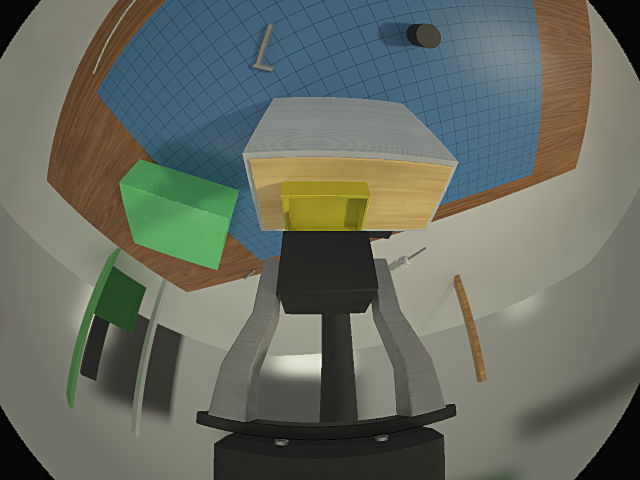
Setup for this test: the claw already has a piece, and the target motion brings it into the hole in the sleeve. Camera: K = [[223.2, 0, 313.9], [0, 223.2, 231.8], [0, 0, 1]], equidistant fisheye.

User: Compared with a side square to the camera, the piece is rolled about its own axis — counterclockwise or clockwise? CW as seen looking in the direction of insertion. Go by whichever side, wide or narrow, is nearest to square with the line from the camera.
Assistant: clockwise

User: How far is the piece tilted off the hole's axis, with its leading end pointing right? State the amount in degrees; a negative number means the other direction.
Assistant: -0.2

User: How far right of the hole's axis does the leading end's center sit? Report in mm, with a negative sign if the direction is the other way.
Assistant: -0.8
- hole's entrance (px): [325, 218]
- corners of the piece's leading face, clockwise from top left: [284, 230], [366, 230], [358, 260], [289, 260]
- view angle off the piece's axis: 53.0°
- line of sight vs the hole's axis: 45.9°
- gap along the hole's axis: 23.4 mm
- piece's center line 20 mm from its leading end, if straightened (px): [325, 278]
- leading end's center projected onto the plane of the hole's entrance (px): [323, 217]
